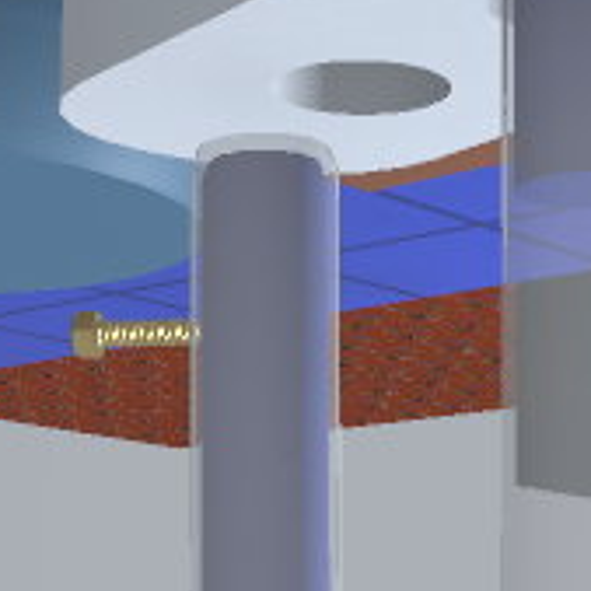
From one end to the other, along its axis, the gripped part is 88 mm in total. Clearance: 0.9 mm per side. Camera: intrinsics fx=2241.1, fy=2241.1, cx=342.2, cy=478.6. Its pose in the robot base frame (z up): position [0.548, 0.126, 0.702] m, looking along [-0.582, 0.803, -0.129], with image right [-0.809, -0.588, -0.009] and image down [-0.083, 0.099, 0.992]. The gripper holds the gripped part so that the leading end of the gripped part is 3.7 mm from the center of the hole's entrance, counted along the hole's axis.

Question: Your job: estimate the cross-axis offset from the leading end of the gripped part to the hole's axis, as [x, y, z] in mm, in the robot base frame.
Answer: [-4.6, -2.7, 0.0]

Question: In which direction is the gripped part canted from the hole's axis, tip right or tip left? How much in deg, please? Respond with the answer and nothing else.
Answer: Left, 1 deg

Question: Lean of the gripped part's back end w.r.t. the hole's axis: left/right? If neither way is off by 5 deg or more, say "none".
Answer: none

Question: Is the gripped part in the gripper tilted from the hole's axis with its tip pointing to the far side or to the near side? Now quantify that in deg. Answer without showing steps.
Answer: 0 deg

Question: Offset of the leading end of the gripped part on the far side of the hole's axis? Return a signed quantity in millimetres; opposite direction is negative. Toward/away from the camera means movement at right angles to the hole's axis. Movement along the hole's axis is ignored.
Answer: -0.5

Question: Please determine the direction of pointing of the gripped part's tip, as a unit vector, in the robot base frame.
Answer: [0.01, 0.01, -1.00]

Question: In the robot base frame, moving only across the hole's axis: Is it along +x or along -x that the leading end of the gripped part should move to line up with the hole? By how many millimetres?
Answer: -x, 4.6 mm

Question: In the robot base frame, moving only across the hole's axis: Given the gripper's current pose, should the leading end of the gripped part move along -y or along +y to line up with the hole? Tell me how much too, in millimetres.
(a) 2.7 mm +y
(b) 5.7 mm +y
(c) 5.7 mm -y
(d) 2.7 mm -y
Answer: d

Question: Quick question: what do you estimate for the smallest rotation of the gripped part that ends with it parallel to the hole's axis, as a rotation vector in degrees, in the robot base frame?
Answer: [0, 1, 0]

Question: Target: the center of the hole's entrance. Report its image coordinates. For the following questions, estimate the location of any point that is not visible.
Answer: (361, 88)

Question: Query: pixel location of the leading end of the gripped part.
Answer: (264, 150)

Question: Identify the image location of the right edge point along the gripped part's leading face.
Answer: (330, 150)

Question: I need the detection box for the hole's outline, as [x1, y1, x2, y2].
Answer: [271, 60, 451, 114]

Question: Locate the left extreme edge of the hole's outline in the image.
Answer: (271, 87)

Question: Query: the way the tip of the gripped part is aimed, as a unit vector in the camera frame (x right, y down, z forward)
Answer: [-0.01, -0.99, 0.13]

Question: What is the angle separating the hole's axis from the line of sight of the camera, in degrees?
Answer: 73 deg

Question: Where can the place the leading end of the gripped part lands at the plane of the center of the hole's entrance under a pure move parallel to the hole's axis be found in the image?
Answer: (265, 84)

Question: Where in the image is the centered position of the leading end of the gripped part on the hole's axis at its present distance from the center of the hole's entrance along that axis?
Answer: (360, 154)

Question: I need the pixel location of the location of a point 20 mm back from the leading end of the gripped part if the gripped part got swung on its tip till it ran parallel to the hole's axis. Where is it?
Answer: (259, 512)
